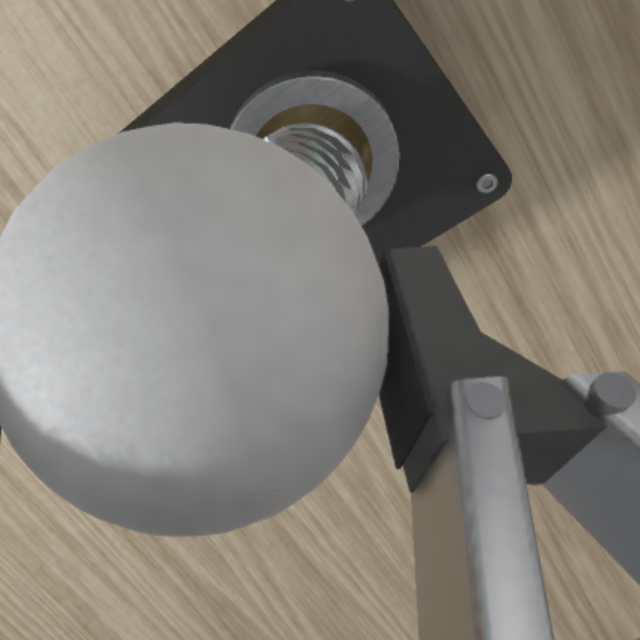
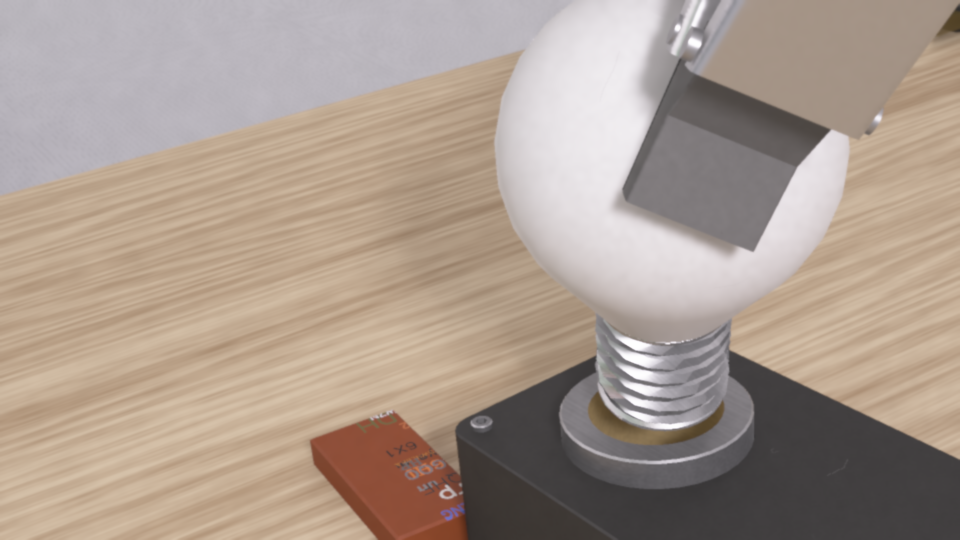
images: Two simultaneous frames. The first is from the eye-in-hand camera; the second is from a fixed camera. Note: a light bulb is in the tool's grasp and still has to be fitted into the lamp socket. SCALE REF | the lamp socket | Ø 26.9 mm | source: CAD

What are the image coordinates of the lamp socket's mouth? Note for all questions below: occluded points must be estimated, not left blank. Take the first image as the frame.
(309, 164)
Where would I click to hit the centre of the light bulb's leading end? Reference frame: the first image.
(310, 178)
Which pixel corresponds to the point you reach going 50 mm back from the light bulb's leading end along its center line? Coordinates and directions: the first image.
(211, 292)
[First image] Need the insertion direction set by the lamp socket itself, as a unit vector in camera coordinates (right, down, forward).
[0.14, -0.46, 0.87]
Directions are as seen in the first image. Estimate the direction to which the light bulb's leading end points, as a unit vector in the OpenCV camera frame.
[0.44, -0.46, 0.77]
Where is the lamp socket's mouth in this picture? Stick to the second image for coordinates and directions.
(655, 407)
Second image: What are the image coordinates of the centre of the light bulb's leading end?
(661, 383)
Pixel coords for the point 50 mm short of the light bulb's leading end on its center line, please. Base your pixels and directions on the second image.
(667, 192)
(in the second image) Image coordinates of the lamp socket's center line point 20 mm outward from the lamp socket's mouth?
(651, 318)
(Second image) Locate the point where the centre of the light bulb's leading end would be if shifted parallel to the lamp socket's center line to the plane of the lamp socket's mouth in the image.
(662, 406)
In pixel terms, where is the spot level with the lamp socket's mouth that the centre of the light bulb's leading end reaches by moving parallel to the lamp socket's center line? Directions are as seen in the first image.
(309, 170)
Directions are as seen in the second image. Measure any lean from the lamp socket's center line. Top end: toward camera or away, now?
toward
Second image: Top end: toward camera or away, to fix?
away
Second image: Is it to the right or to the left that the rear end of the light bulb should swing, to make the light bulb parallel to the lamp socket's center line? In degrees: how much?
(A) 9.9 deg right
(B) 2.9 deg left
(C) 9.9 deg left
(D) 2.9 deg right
B
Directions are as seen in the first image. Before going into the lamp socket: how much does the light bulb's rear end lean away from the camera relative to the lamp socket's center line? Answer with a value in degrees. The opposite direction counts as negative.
1.1
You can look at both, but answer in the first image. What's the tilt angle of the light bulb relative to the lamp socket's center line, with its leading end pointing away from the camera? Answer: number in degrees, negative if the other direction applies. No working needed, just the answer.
-1.1
